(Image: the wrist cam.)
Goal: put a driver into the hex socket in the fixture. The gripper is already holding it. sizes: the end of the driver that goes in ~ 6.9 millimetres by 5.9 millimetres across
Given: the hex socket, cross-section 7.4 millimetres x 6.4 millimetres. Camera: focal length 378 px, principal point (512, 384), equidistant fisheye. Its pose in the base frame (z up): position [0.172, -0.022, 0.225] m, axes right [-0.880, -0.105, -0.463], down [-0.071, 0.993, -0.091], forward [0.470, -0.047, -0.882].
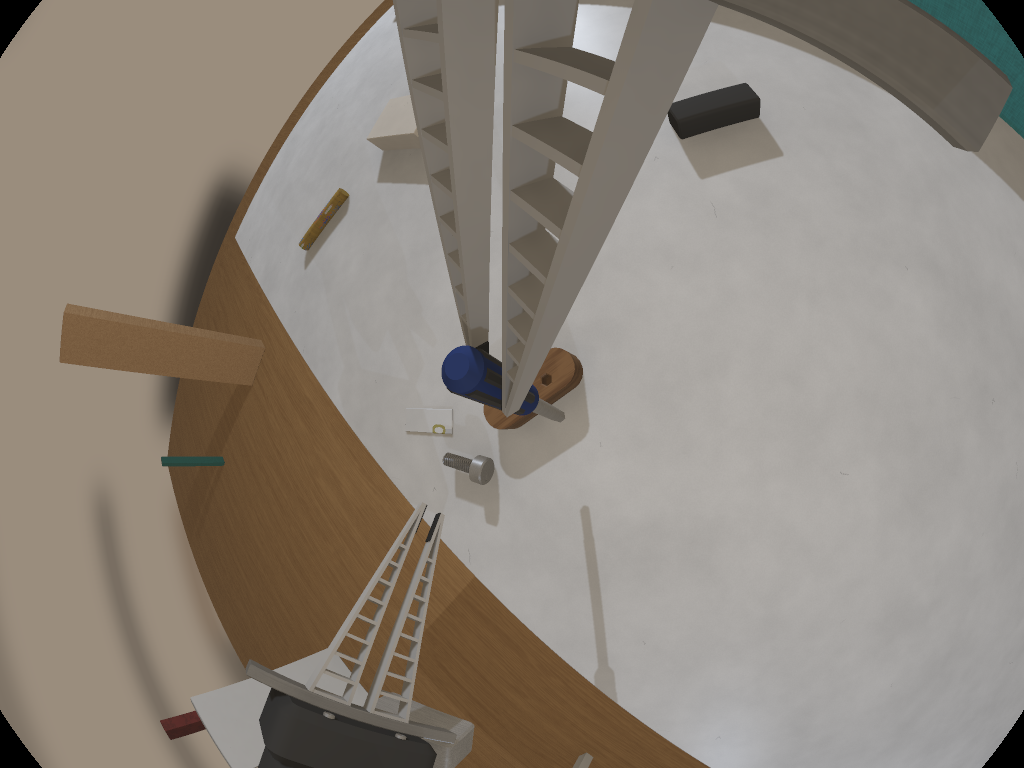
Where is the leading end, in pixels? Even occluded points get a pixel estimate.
(559, 416)

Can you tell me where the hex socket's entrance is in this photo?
(546, 379)

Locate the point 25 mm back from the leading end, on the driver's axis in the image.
(547, 410)

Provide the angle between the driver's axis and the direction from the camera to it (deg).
16

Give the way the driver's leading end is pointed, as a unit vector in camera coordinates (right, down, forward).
[0.36, 0.20, 0.91]

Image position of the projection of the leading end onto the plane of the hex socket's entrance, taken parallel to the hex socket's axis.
(567, 416)

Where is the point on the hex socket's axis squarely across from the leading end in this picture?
(537, 377)

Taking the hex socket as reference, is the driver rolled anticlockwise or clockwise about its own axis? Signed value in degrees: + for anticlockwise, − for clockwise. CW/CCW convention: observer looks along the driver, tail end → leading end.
8

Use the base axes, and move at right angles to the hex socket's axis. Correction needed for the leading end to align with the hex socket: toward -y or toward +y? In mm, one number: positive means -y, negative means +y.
20.5

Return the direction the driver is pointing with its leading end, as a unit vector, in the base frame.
[0.09, 0.12, -0.99]

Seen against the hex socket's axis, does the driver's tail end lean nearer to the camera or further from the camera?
nearer

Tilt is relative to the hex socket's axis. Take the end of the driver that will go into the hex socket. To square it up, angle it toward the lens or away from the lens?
Toward the lens

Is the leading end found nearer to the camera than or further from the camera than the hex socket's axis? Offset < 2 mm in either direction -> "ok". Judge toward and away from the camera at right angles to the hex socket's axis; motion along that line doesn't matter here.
nearer

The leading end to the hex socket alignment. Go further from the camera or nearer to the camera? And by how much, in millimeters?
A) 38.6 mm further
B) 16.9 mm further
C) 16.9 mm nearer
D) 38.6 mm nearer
B

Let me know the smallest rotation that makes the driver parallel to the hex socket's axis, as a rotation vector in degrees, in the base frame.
[-7, 5, 0]

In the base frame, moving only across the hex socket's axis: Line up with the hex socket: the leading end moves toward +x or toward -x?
+x

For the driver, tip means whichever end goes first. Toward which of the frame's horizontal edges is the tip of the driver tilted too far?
Toward the bottom edge

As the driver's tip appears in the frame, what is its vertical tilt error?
Tip tilted down

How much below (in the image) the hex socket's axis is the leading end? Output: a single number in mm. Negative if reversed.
19.5

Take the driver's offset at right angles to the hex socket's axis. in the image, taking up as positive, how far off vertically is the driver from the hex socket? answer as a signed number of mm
-19.5 mm

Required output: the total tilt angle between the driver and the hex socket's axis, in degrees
9
